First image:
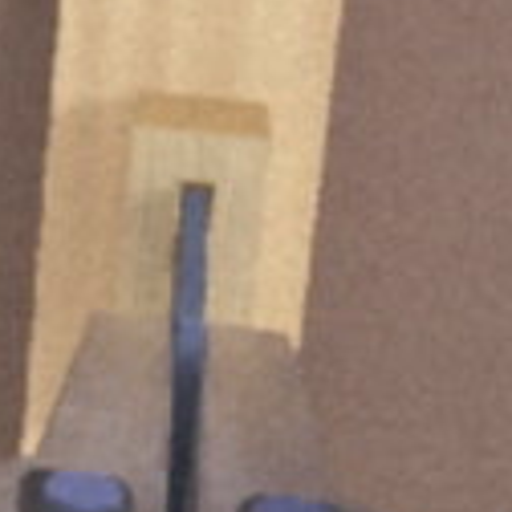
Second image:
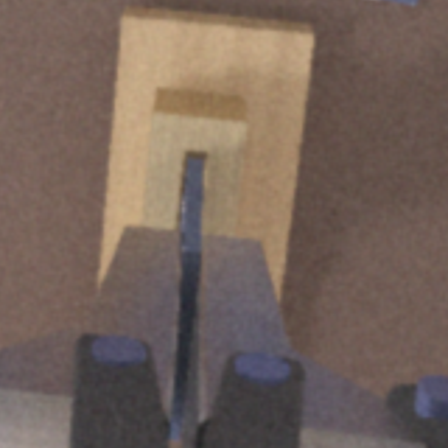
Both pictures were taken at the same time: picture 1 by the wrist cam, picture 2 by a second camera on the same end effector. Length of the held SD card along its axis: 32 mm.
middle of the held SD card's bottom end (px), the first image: [184, 311]
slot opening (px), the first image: [184, 305]
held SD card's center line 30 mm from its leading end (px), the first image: [177, 450]
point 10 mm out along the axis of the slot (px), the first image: [182, 345]
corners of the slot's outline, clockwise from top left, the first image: [181, 181], [213, 184], [187, 425], [156, 422]
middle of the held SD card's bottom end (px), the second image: [186, 240]
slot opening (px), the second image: [187, 236]
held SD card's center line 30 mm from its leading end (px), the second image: [181, 338]
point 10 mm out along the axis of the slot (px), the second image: [185, 264]
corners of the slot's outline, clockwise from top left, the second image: [185, 151], [207, 153], [188, 318], [167, 315]
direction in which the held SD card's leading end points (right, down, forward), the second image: [0.12, -0.24, 0.96]
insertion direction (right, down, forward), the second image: [0.12, -0.24, 0.96]
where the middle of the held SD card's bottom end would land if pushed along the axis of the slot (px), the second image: [187, 236]
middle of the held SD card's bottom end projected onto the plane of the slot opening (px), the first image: [184, 305]

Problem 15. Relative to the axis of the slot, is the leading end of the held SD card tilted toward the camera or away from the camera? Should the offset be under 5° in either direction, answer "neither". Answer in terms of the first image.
neither

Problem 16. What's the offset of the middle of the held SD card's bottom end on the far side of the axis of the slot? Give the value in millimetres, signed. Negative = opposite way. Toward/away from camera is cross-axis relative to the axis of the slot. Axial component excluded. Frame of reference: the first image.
0.0

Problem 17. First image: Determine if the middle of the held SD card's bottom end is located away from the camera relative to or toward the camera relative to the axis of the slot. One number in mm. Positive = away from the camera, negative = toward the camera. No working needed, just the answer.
0.0

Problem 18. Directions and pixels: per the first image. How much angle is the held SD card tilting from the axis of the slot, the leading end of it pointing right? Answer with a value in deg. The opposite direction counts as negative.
0.0
